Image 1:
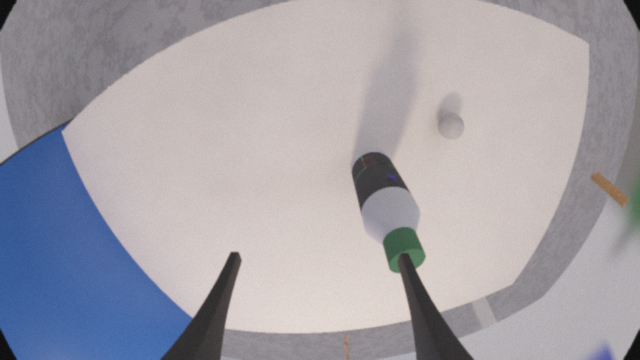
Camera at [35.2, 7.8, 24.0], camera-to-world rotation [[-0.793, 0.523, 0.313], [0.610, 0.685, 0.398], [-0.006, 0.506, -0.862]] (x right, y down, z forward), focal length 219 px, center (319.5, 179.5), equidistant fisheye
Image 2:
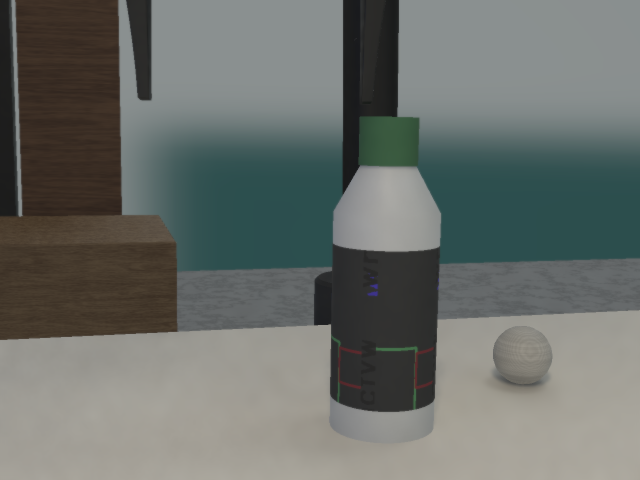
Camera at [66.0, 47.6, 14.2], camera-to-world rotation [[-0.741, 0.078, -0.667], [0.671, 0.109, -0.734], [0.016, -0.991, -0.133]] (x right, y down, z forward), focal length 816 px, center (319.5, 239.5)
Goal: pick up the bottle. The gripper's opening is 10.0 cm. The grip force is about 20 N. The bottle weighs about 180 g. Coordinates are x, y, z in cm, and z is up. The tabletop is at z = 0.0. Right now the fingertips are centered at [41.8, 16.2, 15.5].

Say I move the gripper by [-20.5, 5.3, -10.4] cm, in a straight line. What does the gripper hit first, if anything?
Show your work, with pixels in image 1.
Path of the gripper's tip: [319, 260] to [499, 110]
Height above the table: 15.5 cm to 5.1 cm
Nothing is in the way.
Answer: Nothing
